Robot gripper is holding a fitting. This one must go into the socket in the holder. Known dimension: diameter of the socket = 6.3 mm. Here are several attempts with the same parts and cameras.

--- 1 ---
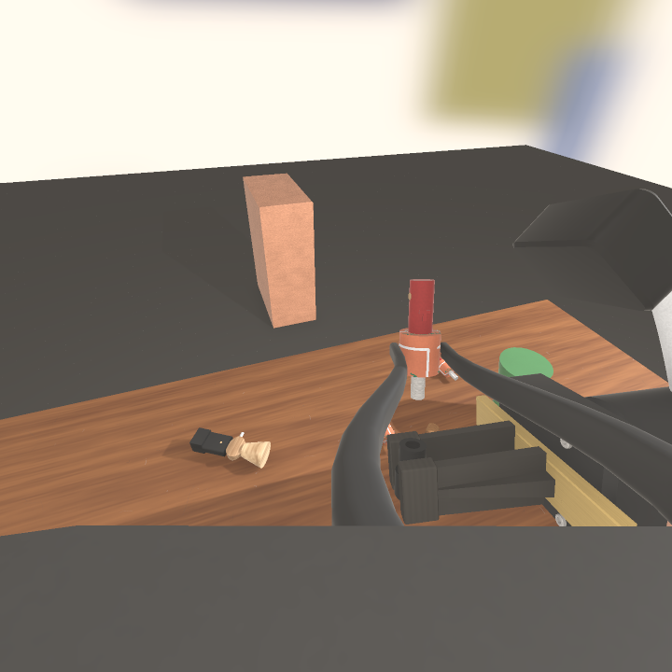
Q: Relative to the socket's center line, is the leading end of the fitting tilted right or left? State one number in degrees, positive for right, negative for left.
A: 0
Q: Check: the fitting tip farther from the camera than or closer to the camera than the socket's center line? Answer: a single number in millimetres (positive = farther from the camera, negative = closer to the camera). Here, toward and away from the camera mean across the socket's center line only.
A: -1.2
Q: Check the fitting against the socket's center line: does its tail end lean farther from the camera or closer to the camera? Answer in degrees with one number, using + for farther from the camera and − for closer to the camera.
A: 1
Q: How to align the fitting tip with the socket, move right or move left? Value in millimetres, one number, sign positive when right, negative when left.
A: -1.0
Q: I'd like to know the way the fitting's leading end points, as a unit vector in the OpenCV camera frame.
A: [0.01, 0.97, 0.23]

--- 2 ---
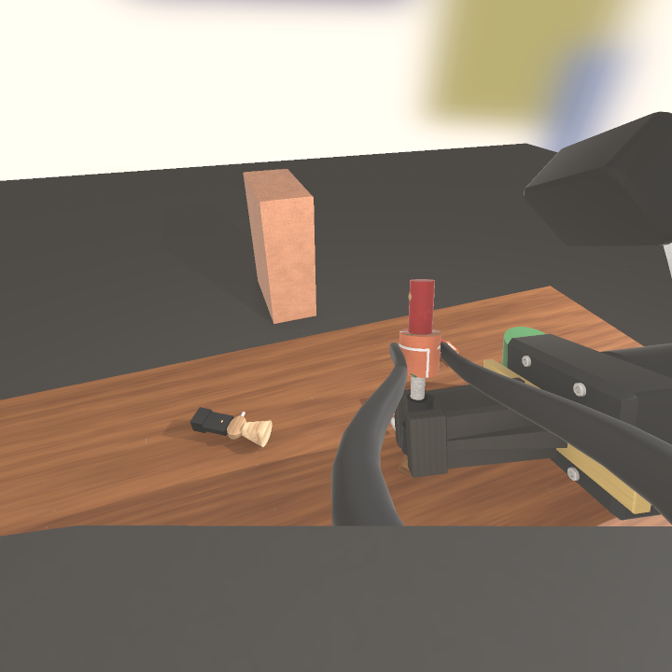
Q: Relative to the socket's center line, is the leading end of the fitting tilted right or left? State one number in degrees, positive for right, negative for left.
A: 0
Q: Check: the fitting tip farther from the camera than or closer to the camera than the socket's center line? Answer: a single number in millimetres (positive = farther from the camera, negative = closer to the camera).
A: -2.2
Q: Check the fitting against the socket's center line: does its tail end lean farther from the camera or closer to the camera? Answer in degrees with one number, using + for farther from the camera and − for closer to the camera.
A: 0
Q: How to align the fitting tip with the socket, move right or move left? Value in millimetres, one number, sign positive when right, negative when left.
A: 1.2
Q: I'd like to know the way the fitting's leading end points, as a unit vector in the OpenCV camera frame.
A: [0.01, 0.97, 0.24]

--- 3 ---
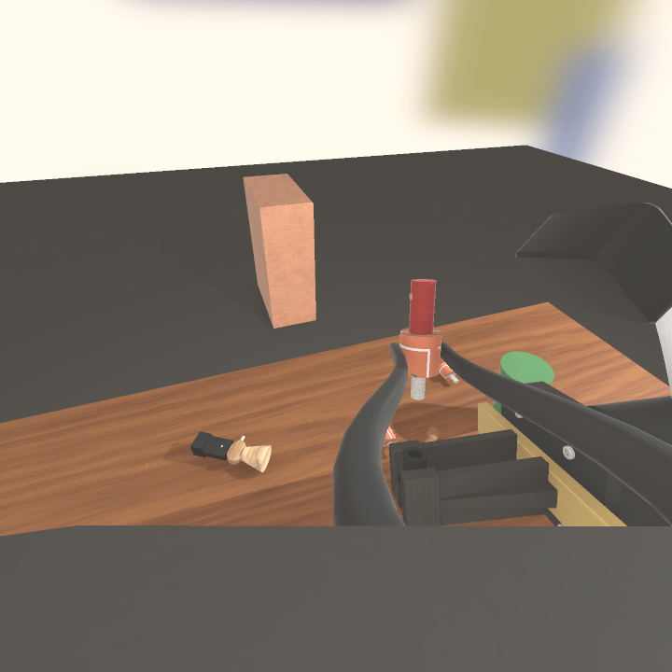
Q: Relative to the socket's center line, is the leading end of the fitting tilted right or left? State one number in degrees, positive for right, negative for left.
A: 0
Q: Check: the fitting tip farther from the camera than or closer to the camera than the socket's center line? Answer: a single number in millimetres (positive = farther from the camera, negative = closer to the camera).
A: 0.1
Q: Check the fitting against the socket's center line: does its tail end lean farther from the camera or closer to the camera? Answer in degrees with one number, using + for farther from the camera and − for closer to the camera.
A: 0
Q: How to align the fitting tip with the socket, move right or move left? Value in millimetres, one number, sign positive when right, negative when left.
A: 0.1
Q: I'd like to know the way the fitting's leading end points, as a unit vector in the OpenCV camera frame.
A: [0.01, 0.97, 0.25]

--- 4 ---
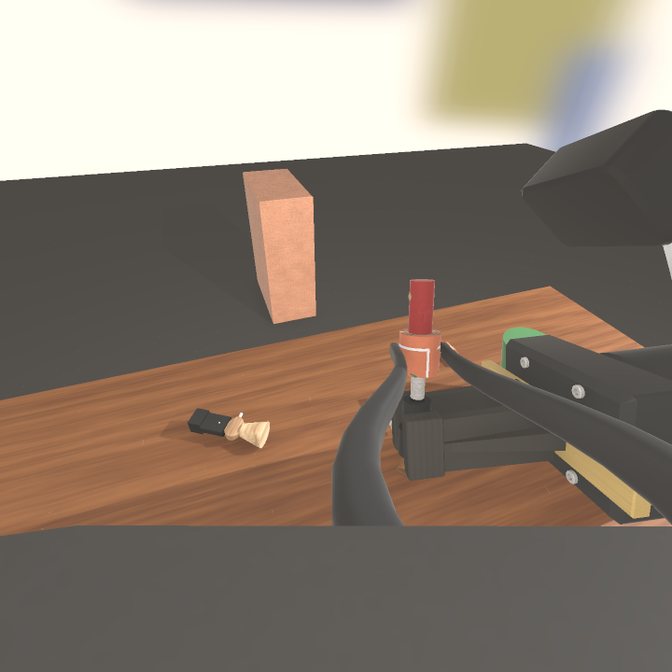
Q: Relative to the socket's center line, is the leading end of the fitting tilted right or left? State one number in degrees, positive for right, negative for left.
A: 0
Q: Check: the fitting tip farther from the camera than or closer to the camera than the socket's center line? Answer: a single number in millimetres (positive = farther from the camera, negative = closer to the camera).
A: 0.0
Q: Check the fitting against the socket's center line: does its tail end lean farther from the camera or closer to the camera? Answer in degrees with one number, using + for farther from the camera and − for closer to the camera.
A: 0
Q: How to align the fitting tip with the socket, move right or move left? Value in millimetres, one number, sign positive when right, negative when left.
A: 0.0
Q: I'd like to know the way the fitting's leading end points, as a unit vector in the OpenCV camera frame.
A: [0.01, 0.97, 0.24]

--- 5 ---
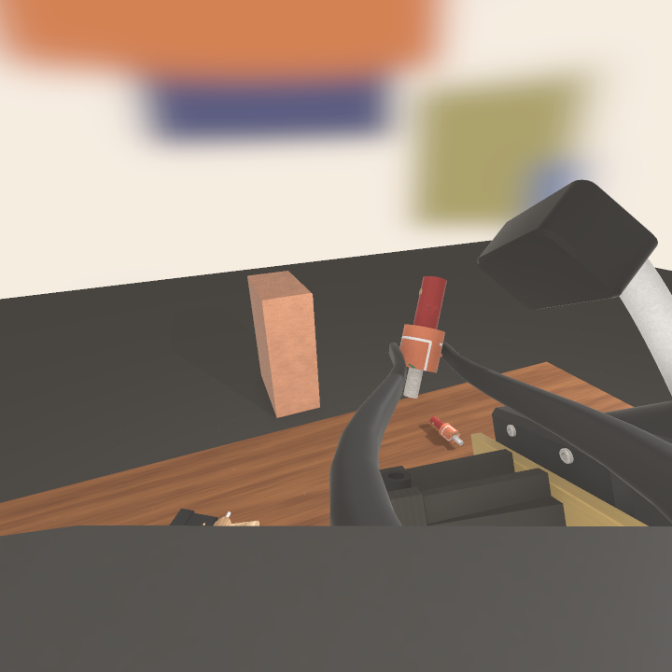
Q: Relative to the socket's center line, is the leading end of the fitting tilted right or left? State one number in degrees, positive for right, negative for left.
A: -15
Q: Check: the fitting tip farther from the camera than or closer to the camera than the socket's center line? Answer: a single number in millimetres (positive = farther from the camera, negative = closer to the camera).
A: 7.7
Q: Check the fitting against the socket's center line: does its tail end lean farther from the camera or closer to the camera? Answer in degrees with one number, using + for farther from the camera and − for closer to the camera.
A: 3
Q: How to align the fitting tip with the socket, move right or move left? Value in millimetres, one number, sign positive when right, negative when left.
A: -7.2
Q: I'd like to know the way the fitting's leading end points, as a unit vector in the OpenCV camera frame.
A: [-0.21, 0.98, -0.01]

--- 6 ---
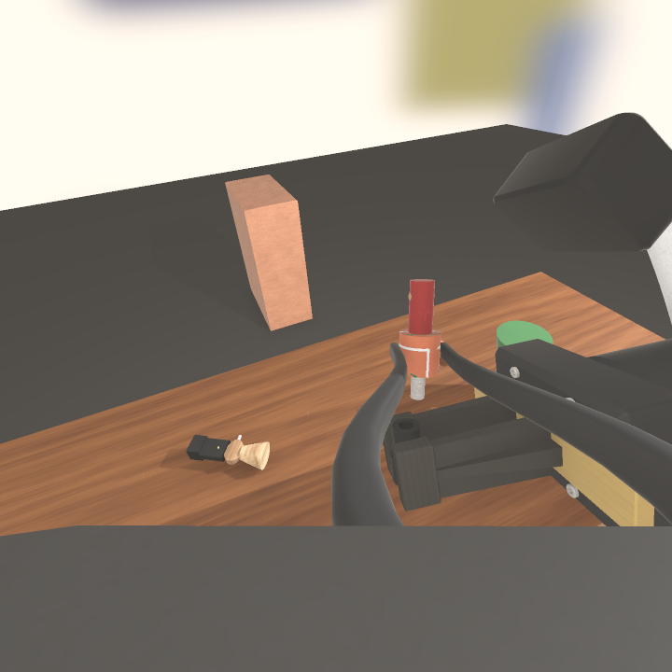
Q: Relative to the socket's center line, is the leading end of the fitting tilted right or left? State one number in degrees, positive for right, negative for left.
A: -5
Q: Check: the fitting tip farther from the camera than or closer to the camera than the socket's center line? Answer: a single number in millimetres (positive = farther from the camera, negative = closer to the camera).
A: 8.0
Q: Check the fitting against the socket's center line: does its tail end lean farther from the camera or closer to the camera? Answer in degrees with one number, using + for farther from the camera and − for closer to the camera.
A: 1
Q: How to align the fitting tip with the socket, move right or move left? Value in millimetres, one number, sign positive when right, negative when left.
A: -5.0
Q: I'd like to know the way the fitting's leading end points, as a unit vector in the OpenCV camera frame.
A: [0.01, 0.97, 0.24]

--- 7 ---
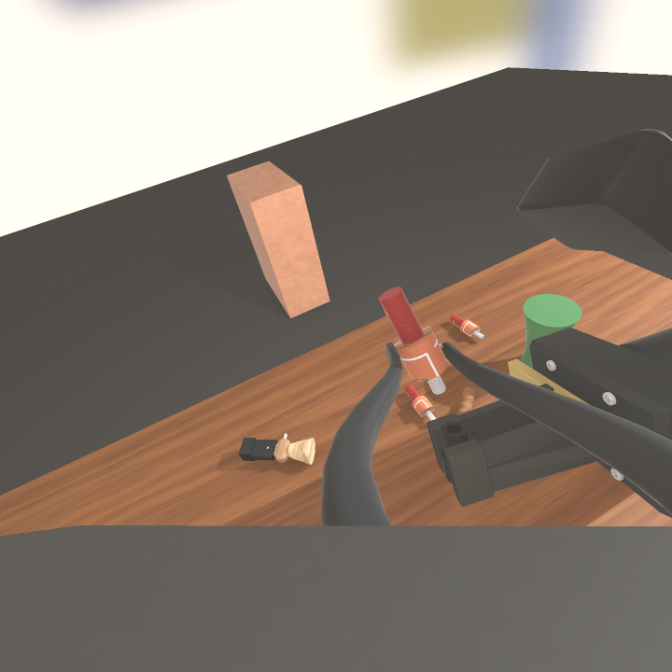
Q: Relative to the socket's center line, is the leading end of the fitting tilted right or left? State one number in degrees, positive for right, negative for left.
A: 14
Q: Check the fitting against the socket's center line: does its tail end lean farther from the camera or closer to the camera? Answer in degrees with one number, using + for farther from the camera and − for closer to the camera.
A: -8
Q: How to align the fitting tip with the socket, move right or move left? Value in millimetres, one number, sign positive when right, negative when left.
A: 3.3
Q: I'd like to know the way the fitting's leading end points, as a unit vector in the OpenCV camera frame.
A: [0.49, 0.80, 0.35]

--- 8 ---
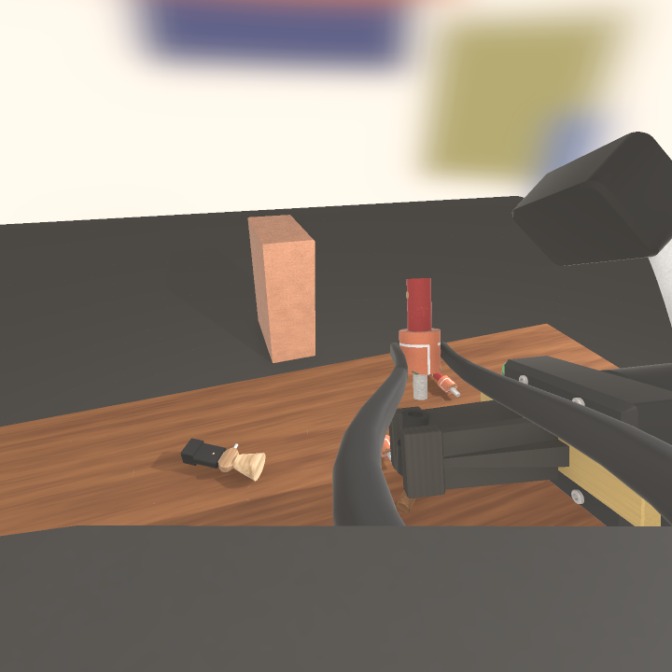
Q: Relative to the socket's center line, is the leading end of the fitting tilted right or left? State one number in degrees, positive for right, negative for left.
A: 2
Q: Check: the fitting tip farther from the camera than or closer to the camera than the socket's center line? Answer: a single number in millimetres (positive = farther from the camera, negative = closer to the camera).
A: 1.1
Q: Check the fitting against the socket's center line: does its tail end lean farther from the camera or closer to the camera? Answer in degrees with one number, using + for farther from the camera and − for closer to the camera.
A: -1
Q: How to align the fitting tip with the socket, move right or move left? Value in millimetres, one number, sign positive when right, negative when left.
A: -1.7
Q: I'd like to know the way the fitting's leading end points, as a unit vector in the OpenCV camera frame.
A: [0.04, 0.99, 0.13]
